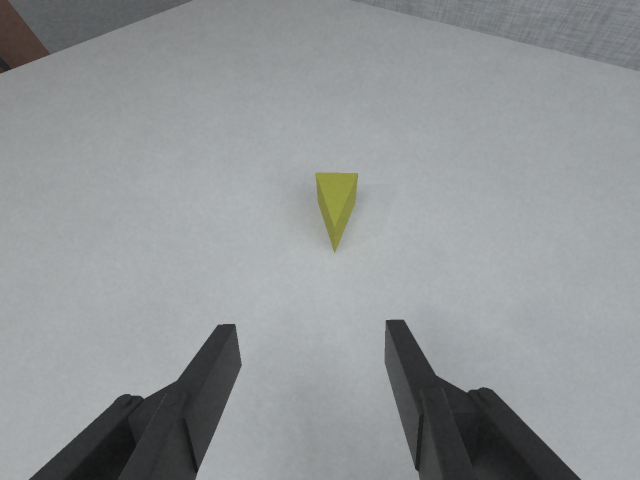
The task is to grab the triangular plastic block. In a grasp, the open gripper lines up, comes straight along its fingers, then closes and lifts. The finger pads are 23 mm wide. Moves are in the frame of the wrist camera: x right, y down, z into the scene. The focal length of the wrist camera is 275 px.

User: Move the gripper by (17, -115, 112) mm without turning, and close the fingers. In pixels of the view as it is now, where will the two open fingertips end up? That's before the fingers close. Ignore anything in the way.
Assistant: (296, 164) and (373, 160)

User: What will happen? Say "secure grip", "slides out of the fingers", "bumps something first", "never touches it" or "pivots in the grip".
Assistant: never touches it
